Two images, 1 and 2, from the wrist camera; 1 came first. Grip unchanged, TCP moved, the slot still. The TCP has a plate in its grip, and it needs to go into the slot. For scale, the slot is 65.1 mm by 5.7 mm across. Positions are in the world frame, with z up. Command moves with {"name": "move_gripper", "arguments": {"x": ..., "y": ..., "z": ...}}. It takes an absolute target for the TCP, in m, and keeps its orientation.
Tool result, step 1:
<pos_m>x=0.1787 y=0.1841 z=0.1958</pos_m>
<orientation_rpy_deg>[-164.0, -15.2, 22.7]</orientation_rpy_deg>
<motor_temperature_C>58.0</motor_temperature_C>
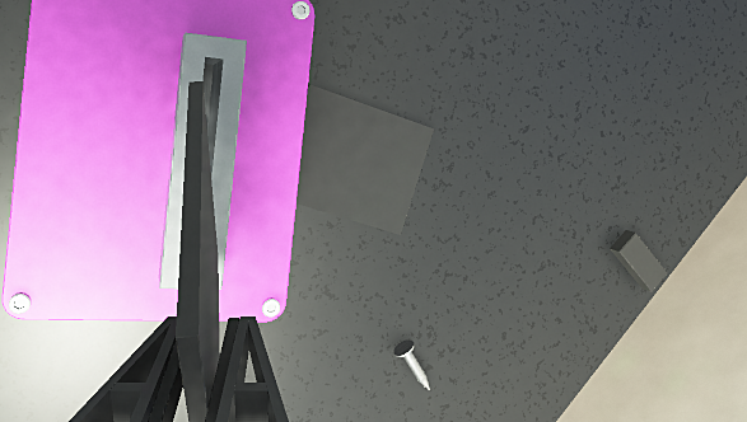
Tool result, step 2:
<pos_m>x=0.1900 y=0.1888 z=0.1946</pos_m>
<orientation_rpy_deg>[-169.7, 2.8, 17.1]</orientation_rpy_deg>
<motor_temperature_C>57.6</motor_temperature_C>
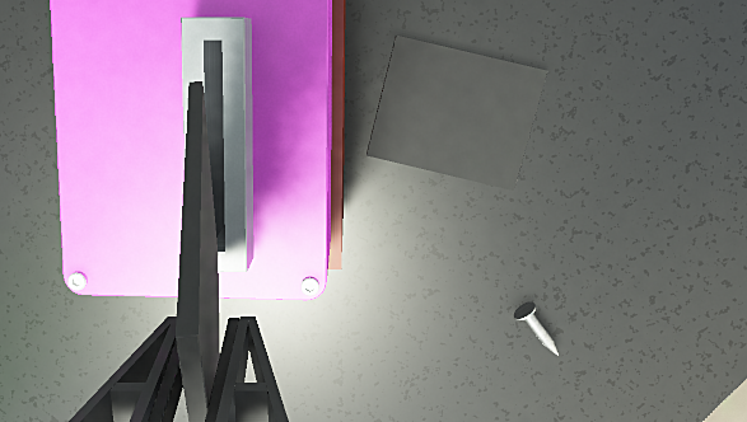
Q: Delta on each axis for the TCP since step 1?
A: x=0.0113 y=0.0047 z=-0.0012
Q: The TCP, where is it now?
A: x=0.1900 y=0.1888 z=0.1946
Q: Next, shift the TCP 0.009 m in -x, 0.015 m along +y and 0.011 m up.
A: {"name": "move_gripper", "arguments": {"x": 0.1810, "y": 0.2038, "z": 0.2056}}
